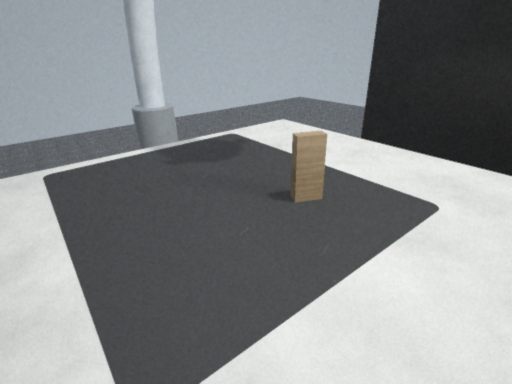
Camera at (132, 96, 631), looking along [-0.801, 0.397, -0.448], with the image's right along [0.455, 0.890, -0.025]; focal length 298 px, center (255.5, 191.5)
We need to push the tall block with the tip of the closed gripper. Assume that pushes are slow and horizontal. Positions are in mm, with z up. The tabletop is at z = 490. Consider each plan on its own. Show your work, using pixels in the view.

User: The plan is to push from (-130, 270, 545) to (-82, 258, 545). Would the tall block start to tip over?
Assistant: Center of mass: (307, 167)
Path: (291, 131) to (309, 145)
The push is 55 mm up, and the edge of the base is 7 mm past the center of mass.
Tipping takes table friction over about 0.1, and most tables have more.
Answer: Yes.

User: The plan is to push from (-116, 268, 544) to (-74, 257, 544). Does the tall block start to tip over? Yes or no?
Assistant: Center of mass: (307, 167)
Path: (297, 136) to (313, 149)
The push is 54 mm up, and the edge of the base is 7 mm past the center of mass.
Tipping takes table friction over about 0.1, and most tables have more.
Answer: Yes
